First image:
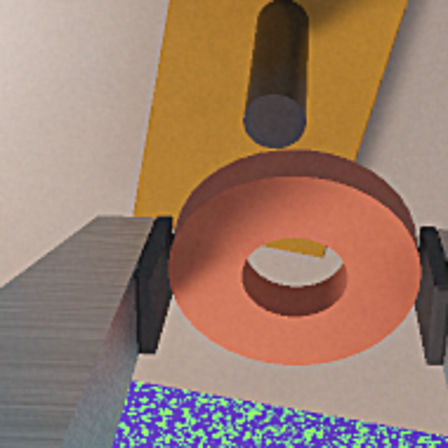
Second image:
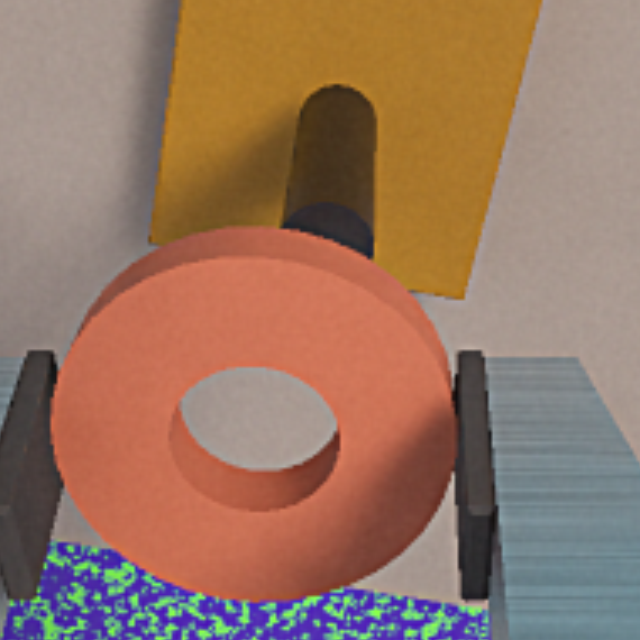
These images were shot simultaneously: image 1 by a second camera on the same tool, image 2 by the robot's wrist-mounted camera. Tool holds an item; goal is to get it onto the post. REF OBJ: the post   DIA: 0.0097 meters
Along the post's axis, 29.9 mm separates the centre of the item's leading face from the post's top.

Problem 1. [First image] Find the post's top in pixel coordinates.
[274, 122]
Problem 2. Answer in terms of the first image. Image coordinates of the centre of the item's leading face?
[295, 248]
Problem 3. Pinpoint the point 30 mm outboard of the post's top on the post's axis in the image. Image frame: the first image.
[264, 243]
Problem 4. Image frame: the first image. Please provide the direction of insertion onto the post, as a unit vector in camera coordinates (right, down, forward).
[0.01, -0.59, 0.81]
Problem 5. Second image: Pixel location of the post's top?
[326, 246]
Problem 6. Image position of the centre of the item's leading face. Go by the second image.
[261, 402]
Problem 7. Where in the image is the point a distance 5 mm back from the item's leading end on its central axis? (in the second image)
[255, 435]
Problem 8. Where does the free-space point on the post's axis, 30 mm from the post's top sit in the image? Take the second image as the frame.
[311, 409]
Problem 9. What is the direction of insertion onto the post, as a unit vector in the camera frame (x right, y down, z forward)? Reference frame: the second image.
[0.00, -0.47, 0.88]
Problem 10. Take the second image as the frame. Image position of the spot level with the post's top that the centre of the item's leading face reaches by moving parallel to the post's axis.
[286, 240]
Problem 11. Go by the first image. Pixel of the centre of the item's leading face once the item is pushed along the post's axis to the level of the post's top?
[300, 126]
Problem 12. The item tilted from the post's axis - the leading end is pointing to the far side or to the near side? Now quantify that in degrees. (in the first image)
Near side, 2°
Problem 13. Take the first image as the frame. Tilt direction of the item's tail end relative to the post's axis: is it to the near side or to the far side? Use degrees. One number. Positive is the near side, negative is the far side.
-2
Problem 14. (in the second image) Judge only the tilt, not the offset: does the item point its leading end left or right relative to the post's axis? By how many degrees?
0°
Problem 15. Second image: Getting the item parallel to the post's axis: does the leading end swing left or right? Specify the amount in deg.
0°
